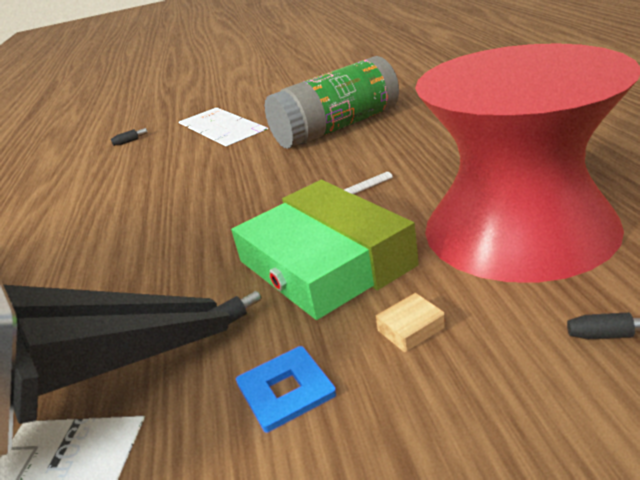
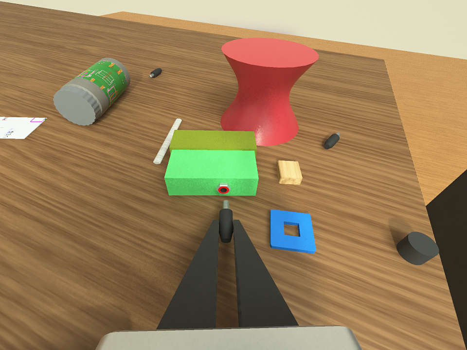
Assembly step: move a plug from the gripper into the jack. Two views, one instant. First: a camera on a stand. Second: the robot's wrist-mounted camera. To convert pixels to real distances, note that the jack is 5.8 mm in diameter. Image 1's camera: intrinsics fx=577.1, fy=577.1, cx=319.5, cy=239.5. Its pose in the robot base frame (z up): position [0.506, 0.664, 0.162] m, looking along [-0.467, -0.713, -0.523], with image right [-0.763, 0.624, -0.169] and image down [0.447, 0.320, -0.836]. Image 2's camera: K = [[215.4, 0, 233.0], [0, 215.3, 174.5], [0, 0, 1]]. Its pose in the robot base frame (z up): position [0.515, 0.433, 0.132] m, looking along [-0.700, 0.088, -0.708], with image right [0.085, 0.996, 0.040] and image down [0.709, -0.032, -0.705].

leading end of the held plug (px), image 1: (259, 295)
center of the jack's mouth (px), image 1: (274, 281)
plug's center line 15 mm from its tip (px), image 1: (234, 309)
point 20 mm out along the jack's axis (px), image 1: (242, 299)
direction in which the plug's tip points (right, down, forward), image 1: [0.80, -0.43, 0.43]
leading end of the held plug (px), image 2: (225, 201)
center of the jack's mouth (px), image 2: (223, 190)
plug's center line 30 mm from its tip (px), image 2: (226, 233)
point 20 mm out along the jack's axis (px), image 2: (223, 208)
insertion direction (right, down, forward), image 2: [-0.03, -0.71, 0.70]
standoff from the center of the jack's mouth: 11.3 mm
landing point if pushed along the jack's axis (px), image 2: (225, 191)
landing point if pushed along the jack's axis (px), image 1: (277, 285)
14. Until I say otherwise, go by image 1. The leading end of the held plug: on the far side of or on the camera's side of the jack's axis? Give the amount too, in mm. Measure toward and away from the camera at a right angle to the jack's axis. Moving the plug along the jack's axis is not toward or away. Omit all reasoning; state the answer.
camera's side, 0.6 mm
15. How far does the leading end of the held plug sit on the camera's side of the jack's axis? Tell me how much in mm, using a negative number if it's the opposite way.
+0.6
